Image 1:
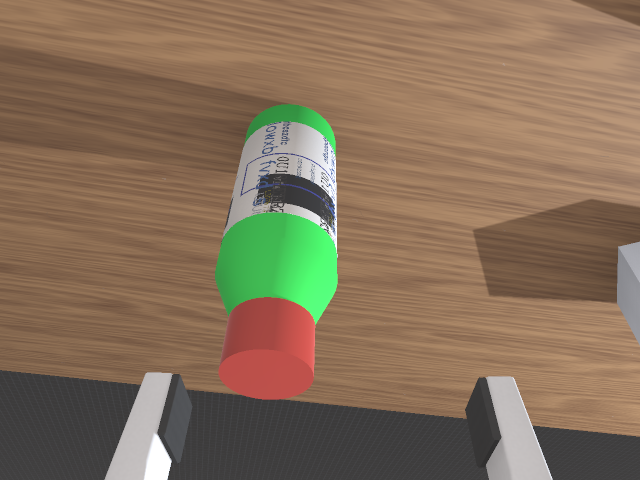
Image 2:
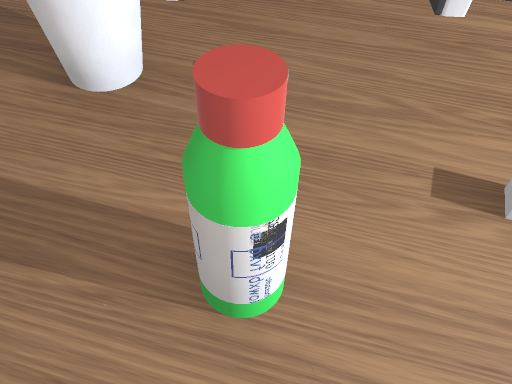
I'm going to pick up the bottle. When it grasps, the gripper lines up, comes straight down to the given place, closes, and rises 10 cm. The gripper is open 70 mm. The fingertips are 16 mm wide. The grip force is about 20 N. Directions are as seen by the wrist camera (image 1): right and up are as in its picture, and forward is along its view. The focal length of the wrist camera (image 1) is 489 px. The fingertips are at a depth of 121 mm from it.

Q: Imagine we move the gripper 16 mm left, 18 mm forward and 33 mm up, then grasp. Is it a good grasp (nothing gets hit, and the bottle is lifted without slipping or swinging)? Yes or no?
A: No

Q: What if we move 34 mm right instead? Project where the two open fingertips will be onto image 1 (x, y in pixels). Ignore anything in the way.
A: [323, 389] and [608, 393]

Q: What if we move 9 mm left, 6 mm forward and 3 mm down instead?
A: [159, 395] and [429, 399]

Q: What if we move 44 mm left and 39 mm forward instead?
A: [85, 353] and [299, 355]
